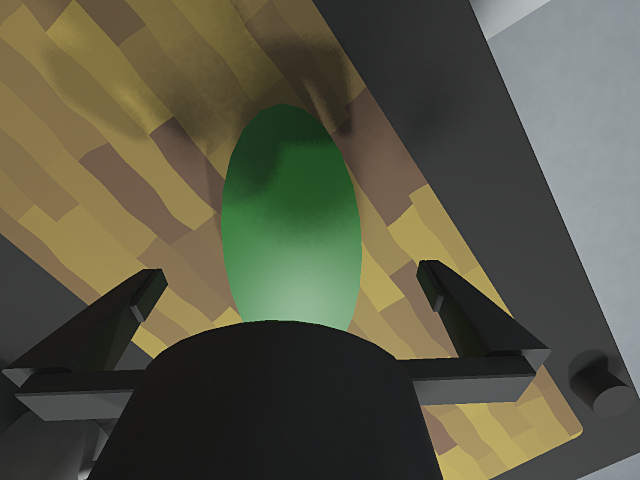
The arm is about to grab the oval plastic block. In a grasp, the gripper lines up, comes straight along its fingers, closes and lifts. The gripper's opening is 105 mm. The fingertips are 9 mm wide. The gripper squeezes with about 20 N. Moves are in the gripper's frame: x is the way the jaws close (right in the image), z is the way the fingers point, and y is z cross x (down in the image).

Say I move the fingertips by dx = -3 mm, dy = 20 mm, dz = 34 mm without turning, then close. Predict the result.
It's held firmly, and lifts cleanly.
